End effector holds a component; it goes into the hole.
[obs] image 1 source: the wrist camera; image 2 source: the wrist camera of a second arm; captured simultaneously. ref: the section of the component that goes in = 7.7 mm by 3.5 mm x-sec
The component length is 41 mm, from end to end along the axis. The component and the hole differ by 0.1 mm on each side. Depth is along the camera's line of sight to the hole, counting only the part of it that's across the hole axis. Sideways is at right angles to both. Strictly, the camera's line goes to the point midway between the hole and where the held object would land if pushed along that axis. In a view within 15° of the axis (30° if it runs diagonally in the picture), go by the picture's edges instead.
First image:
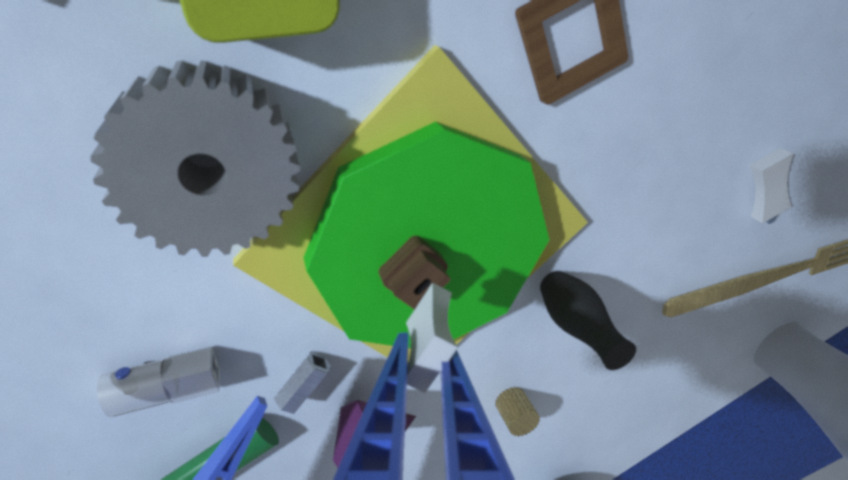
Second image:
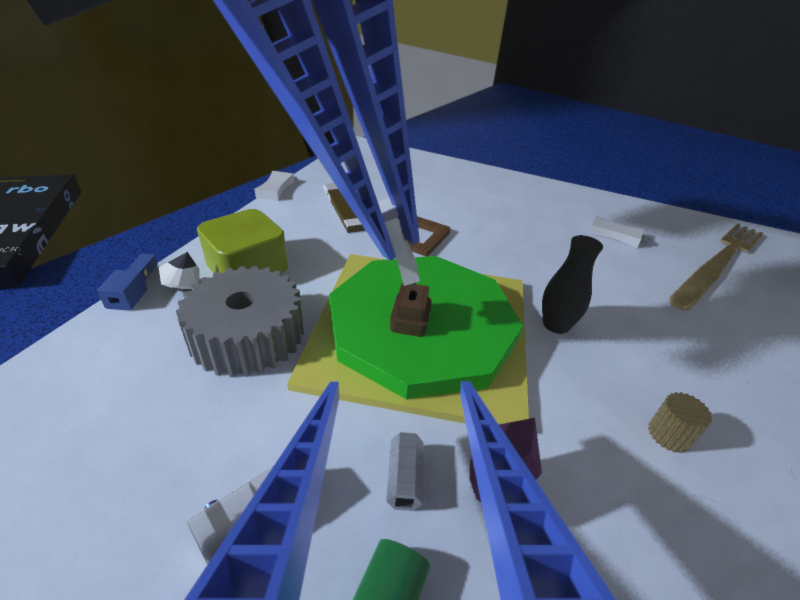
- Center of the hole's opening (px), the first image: [422, 286]
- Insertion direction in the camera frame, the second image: [-0.06, 0.77, 0.64]
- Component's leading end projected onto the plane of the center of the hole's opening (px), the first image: [422, 286]
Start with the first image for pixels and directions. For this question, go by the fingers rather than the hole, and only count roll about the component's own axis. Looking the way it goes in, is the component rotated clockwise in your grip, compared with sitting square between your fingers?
Yes
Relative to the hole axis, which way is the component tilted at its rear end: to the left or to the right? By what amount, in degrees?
Left, 12 deg
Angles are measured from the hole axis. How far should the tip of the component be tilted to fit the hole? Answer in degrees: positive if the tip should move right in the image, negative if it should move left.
-12°
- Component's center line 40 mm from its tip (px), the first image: [429, 362]
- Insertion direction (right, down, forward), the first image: [-0.30, -0.48, 0.82]
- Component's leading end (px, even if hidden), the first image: [428, 298]
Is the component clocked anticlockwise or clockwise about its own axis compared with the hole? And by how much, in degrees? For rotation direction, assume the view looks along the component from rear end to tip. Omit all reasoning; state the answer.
Anticlockwise, 16 deg
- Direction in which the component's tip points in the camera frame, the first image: [0.00, -0.35, 0.94]
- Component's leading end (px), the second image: [414, 283]
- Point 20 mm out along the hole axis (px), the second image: [416, 260]
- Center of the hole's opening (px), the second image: [412, 295]
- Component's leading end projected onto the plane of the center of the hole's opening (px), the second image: [412, 295]
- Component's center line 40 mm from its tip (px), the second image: [388, 211]
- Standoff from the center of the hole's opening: 7 mm
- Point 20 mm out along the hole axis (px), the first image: [440, 320]
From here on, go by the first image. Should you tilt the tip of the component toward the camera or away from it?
toward
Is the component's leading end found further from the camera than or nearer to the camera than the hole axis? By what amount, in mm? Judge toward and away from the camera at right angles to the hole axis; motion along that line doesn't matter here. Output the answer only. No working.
0 mm
